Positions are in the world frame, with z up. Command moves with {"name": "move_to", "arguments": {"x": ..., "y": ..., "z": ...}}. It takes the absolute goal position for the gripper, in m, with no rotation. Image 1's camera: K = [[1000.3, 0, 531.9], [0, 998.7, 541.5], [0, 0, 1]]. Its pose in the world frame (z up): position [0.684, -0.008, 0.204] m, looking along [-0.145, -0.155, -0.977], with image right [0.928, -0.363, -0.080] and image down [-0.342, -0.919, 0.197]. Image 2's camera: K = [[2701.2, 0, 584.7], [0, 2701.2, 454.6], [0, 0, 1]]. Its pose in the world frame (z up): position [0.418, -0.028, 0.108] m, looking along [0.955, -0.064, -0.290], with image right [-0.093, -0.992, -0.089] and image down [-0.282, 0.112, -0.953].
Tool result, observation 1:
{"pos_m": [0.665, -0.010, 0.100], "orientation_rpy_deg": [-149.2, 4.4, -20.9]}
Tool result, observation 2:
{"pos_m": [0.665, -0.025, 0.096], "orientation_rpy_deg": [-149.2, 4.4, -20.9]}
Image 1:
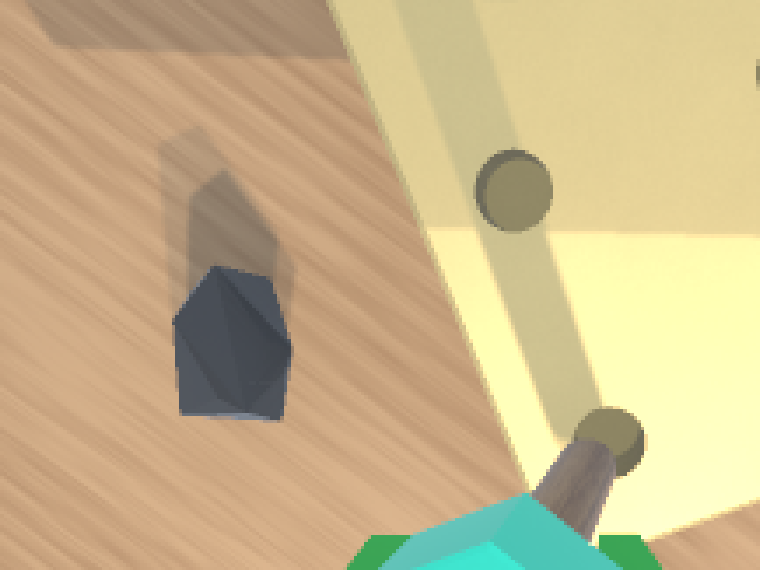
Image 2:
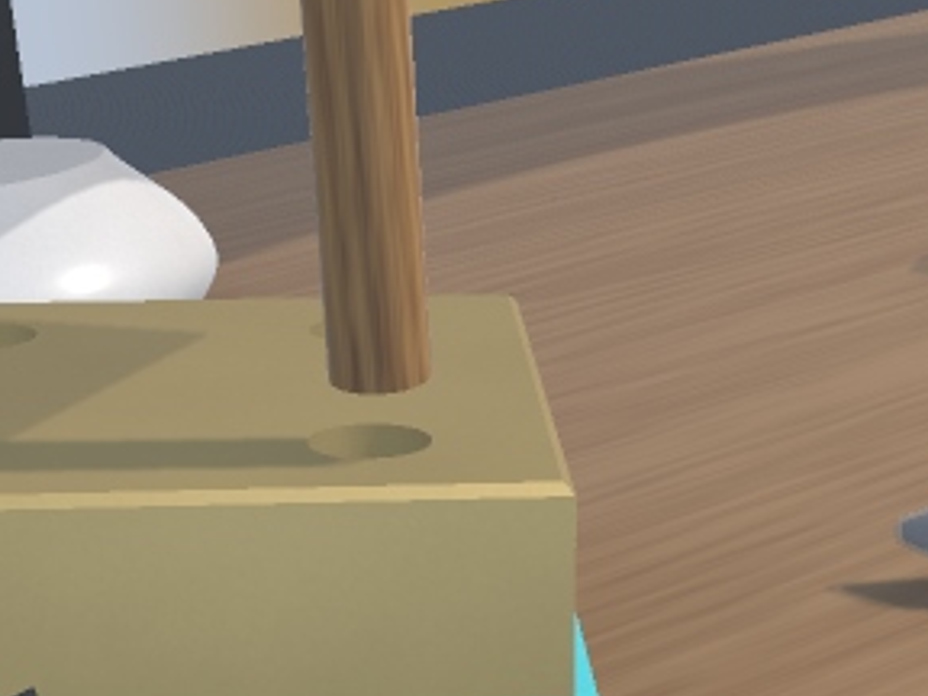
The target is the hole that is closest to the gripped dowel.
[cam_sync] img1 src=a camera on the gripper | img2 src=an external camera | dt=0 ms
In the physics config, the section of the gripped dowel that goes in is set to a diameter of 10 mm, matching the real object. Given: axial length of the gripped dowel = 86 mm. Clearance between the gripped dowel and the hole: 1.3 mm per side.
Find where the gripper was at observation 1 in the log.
[0.665, -0.010, 0.100]
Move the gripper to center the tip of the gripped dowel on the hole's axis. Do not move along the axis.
{"name": "move_to", "arguments": {"x": 0.670, "y": -0.024, "z": 0.096}}
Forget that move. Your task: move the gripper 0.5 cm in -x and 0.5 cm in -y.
{"name": "move_to", "arguments": {"x": 0.660, "y": -0.030, "z": 0.096}}
